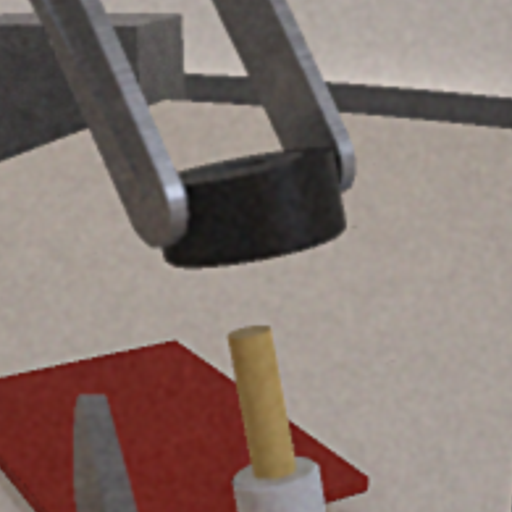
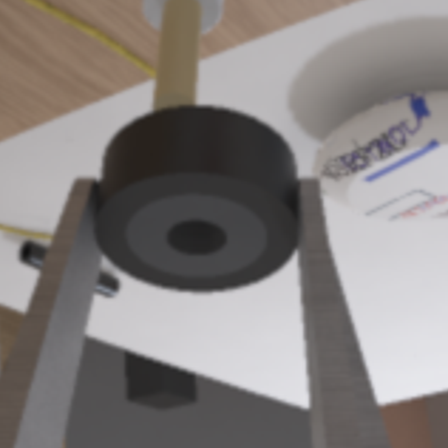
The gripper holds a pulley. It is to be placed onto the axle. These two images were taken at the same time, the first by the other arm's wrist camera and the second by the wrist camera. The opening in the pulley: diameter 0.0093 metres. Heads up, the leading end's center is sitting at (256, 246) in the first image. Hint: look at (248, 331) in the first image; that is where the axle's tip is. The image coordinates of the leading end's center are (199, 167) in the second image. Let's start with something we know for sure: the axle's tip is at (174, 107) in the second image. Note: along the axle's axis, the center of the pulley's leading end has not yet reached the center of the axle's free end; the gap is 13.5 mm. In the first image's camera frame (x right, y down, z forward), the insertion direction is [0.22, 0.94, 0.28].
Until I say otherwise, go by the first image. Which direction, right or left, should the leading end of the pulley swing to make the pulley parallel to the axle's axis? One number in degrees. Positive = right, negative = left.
0

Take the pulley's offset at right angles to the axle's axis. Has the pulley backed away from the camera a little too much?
Yes

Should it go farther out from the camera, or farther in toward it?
Farther in toward the camera, 2.9 mm.
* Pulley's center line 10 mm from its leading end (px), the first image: (244, 187)
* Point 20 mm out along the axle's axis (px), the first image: (225, 215)
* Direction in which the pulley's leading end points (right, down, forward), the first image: [0.22, 0.94, 0.28]
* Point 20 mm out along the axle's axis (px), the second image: (167, 202)
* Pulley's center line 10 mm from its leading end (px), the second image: (197, 218)
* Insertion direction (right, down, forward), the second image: [-0.07, -0.79, 0.60]
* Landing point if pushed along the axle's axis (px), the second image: (202, 106)
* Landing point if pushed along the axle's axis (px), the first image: (270, 323)

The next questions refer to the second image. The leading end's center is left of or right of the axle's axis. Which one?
Right

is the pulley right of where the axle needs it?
yes

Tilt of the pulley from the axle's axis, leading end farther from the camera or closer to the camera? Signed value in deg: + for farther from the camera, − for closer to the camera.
0
